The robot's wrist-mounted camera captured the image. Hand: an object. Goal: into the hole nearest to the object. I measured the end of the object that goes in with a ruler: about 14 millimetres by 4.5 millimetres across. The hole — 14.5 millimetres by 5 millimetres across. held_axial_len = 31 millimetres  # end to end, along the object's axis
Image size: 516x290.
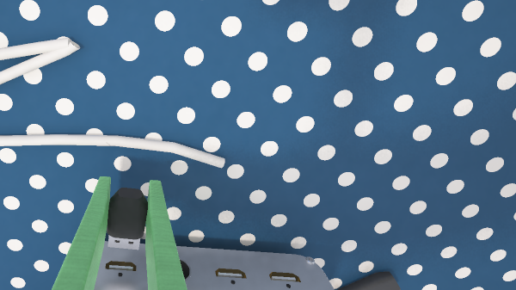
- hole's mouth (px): (121, 265)
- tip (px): (123, 244)
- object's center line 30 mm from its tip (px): (130, 194)
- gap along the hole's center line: 12.5 mm
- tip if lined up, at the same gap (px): (122, 245)
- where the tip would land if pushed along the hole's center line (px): (121, 265)
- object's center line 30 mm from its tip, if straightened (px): (127, 190)
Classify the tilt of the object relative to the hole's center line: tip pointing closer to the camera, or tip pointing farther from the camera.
farther
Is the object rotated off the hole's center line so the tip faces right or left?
left
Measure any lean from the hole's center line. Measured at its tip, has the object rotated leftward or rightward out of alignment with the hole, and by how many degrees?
Leftward, 2.0°
